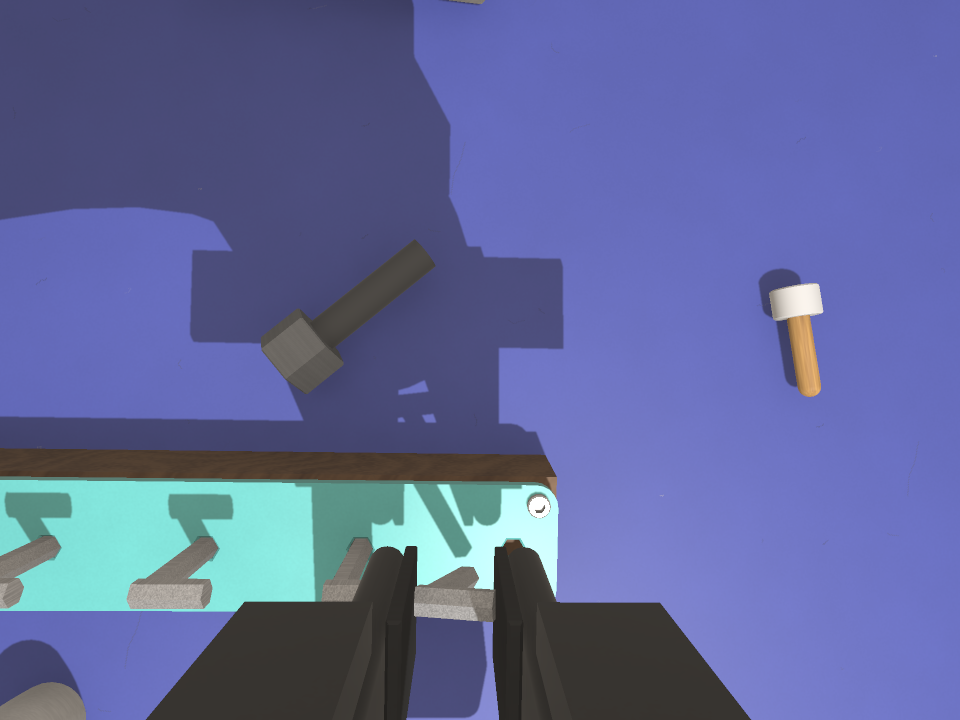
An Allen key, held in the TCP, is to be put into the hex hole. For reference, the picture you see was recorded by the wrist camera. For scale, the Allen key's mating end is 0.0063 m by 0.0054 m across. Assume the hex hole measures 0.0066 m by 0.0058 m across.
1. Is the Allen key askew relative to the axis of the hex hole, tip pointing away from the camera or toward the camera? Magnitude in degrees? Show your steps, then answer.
Tip at (467, 577)
30 mm back along its center line: (439, 596)
If it were straight, that would be at (469, 635)
The difference has a component of 39.8 px toward the camera
At about 4.77 px/mm, that's 39.8 / 4.77 = 8.3 mm
Its tail end leans asin(8.3 / 30) = 16° that way, so its tip points away from the camera
So: away, 16°

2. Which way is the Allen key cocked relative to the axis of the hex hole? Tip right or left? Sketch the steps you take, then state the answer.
Tip at (467, 577)
30 mm back along its center line: (439, 596)
If it were straight, that would be at (469, 635)
The difference has a component of 25.0 px left
At about 4.84 px/mm, that's 25.0 / 4.84 = 5.2 mm
Its tail end leans asin(5.2 / 30) = 10° that way, so its tip points right
So: right

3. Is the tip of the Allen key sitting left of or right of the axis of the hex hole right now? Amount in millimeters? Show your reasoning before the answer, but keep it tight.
Tip at (467, 577), hex hole at (513, 550)
Gap along the axis ≈ 9.8 mm
Pushed straight in, it lands at (467, 563)
Its miss has a component of 47.3 px left
Scale that way ≈ 3.65 px/mm
Offset = 47.3 / 3.65 = 13.0 mm
So: left, 13.0 mm

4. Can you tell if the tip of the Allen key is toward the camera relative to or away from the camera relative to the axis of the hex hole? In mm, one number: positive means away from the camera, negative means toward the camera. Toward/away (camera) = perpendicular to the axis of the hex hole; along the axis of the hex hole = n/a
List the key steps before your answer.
Tip at (467, 577), hex hole at (513, 550)
Gap along the axis ≈ 9.8 mm
Pushed straight in, it lands at (467, 563)
Its miss has a component of 5.6 px away from the camera
Scale that way ≈ 3.61 px/mm
Offset = 5.6 / 3.61 = 1.6 mm
So: 1.6
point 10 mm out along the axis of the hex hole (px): (516, 564)
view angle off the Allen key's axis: 13°
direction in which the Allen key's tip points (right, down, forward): [0.18, 0.23, 0.96]
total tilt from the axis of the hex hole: 19°
